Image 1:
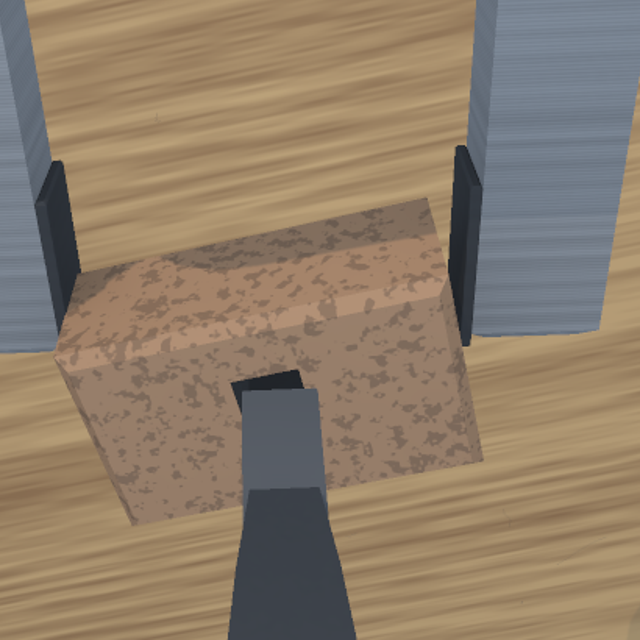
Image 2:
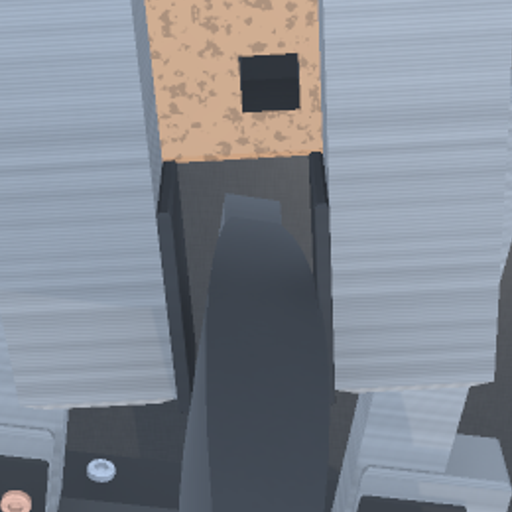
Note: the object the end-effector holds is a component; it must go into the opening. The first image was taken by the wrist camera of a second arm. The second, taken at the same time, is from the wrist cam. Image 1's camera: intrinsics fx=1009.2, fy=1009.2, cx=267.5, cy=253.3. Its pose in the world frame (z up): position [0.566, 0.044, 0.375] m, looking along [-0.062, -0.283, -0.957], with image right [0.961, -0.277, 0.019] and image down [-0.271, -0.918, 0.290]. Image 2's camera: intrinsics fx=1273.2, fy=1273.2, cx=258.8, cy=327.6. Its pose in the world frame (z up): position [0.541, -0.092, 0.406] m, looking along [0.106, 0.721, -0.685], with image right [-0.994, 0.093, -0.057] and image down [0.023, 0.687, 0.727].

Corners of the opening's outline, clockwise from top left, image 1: [230, 382], [298, 368], [314, 420], [248, 433]
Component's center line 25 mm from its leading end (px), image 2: [249, 307]
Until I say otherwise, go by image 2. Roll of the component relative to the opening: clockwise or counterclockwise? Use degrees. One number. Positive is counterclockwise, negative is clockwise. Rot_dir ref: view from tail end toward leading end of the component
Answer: -12
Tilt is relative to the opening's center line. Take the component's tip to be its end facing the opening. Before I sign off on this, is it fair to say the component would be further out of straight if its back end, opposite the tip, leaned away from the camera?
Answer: No
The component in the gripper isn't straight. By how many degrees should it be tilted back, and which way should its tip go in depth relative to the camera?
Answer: 7°, tip toward the camera
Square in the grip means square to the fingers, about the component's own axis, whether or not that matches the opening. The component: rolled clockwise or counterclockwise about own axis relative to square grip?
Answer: Clockwise
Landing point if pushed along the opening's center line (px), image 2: [248, 168]
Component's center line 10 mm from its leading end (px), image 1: [284, 510]
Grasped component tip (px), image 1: [280, 413]
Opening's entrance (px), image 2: [270, 83]
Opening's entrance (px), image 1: [272, 401]
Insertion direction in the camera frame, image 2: [-0.01, -0.52, 0.85]
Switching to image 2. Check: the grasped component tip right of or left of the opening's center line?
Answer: Left
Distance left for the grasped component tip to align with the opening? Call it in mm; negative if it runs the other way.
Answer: -3.0
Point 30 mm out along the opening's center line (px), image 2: [275, 189]
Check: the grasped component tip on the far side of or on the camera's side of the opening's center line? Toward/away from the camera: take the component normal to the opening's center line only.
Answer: Far side
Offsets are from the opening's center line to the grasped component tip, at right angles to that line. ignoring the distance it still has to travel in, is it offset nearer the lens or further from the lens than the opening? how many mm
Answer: further from the lens, 11.2 mm
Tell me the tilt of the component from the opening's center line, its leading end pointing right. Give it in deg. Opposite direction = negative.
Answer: 0
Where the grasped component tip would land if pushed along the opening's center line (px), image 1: [278, 311]
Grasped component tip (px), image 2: [248, 222]
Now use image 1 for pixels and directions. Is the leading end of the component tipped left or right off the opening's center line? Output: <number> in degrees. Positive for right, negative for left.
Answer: -1
